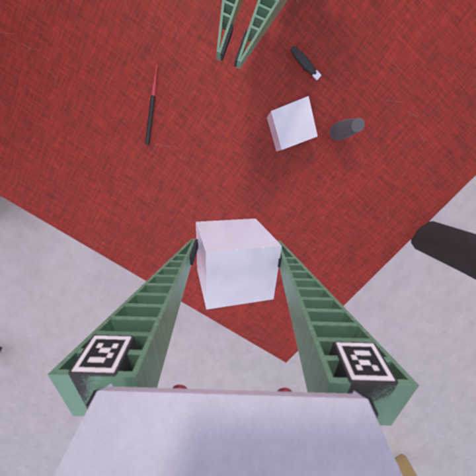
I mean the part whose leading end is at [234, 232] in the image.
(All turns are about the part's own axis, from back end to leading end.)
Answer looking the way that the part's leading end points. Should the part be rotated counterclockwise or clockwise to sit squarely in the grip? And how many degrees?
Counterclockwise, 16 degrees
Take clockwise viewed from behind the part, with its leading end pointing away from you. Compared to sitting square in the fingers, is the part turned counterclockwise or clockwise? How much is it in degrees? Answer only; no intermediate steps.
Clockwise, 16 degrees
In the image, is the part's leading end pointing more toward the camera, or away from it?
Toward
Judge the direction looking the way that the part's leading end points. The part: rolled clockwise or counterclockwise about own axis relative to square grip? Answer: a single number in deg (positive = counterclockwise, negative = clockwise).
-16
